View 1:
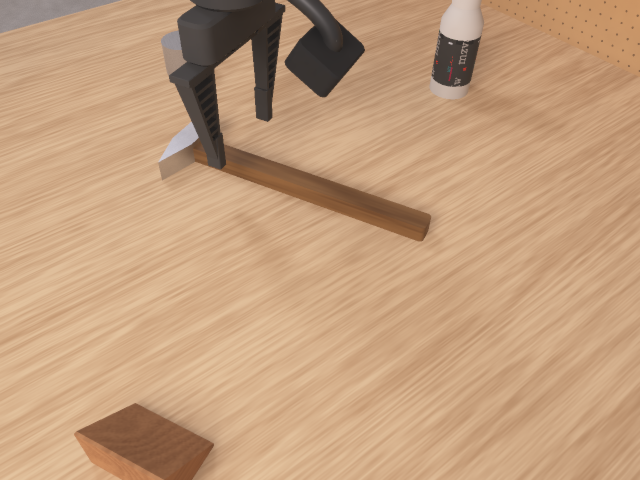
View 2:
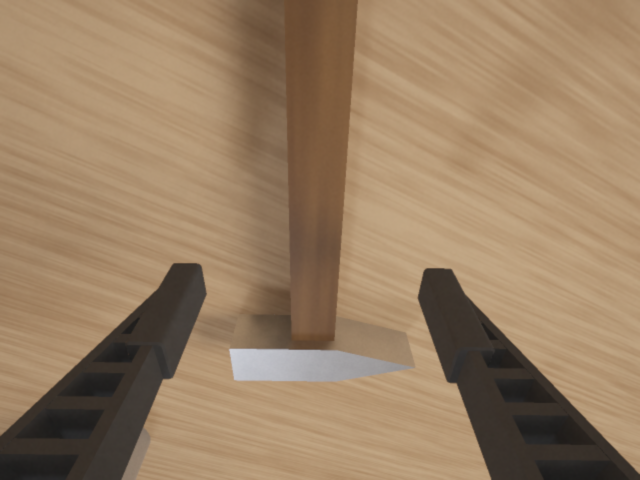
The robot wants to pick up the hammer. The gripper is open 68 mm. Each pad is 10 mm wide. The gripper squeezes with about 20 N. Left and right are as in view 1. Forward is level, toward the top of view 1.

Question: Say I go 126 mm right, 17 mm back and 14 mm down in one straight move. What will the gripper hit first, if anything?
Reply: Nothing
